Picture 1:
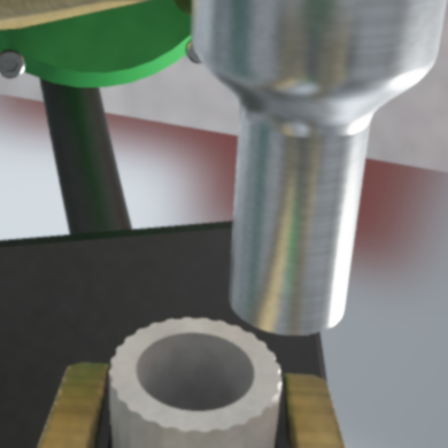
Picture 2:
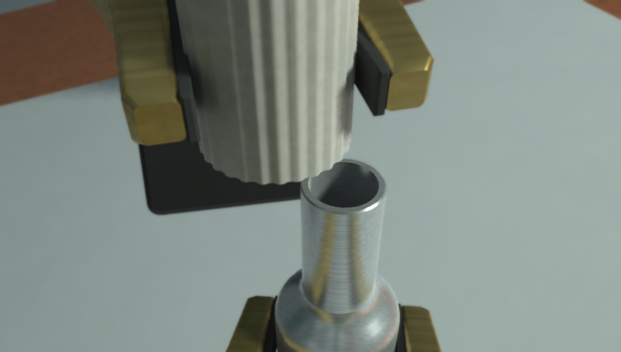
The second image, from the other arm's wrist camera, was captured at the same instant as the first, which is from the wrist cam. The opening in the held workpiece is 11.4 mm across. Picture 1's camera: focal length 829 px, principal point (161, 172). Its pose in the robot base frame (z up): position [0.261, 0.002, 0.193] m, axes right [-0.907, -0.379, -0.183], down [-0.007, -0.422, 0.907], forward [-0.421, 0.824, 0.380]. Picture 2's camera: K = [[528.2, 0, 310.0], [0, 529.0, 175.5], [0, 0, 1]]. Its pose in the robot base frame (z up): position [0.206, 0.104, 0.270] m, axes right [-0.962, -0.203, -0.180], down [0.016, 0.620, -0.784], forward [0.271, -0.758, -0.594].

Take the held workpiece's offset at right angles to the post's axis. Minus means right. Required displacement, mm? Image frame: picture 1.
-8 mm
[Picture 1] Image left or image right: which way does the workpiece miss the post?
Image left
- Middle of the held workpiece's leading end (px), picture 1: (195, 369)
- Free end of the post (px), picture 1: (285, 301)
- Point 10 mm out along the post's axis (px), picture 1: (277, 385)
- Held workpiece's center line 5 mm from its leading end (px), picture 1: (193, 409)
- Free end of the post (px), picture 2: (343, 183)
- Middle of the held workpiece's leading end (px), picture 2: (275, 135)
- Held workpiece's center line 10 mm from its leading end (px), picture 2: (271, 51)
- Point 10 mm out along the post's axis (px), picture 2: (347, 114)
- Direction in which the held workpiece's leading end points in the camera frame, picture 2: [0.00, 0.77, 0.63]
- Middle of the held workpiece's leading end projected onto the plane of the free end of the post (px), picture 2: (278, 192)
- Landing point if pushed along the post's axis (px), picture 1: (198, 299)
